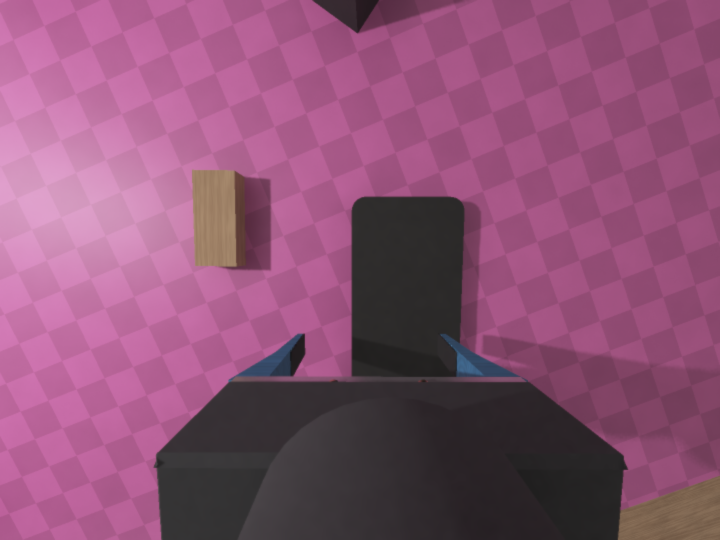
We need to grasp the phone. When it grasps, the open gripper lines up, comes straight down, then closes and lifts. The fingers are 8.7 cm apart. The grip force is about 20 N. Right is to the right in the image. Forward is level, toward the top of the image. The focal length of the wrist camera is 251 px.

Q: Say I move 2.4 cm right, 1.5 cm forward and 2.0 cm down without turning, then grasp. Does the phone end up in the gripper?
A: Yes.

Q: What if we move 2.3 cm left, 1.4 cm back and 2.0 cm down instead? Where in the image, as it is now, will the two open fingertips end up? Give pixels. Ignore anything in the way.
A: (281, 352) and (398, 352)

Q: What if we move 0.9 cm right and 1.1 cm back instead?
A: (318, 359) and (449, 360)

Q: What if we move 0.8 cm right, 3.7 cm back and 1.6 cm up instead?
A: (313, 412) and (457, 413)

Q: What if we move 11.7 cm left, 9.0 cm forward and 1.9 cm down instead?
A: (145, 210) and (267, 210)
